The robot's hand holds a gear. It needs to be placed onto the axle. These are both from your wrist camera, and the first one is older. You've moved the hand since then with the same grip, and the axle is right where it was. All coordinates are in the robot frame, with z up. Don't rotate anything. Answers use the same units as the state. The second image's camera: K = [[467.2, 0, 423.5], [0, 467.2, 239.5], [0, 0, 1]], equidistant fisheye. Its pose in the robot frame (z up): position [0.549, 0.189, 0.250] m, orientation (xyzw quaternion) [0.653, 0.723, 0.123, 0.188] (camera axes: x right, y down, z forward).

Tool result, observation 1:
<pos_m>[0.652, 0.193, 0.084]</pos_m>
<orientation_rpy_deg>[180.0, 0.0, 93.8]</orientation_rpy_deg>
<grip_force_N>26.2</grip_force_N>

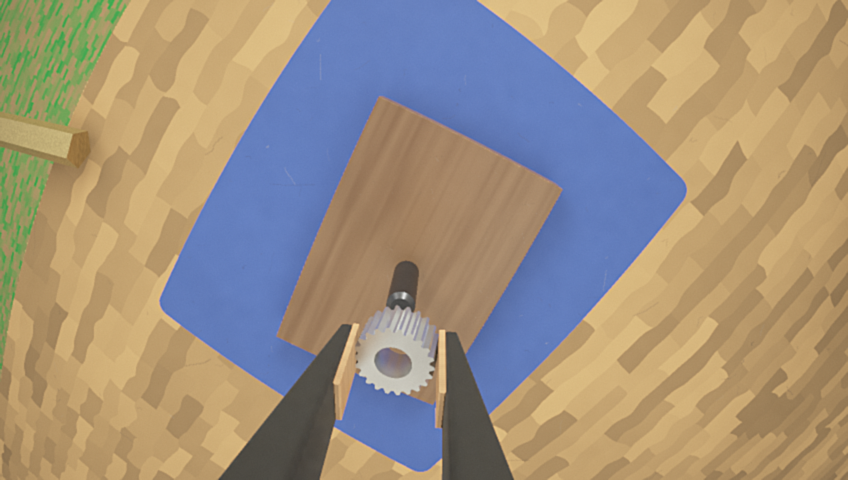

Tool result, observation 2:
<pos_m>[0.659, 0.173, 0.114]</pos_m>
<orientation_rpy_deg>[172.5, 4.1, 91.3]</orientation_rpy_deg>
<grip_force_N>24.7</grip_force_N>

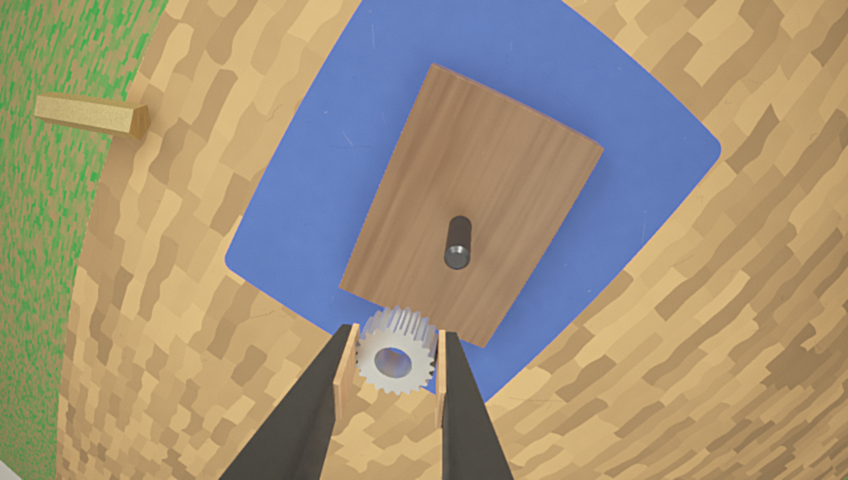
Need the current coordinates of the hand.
[0.659, 0.173, 0.114]
